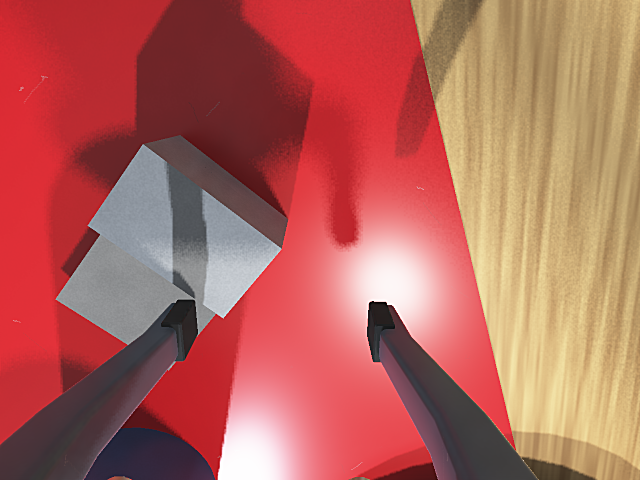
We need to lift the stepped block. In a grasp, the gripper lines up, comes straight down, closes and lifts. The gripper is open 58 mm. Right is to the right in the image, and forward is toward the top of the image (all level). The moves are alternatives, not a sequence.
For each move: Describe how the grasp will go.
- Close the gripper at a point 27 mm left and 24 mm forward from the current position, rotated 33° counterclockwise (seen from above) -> The fingers miss it, and close on air.
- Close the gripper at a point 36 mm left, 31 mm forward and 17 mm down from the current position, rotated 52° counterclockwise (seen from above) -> It's held firmly, and lifts cleanly.
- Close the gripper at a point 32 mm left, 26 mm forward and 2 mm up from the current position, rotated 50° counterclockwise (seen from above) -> The fingers miss it, and close on air.
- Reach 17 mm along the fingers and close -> A finger hits the stepped block on the way in.
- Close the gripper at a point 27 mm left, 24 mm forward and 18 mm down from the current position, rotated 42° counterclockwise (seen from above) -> It's held firmly, and lifts cleanly.
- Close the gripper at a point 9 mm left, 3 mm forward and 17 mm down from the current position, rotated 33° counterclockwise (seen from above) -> A finger catches its edge, and pushes it aside.
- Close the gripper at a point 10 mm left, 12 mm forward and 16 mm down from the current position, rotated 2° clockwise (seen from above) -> A finger hits the stepped block on the way in.
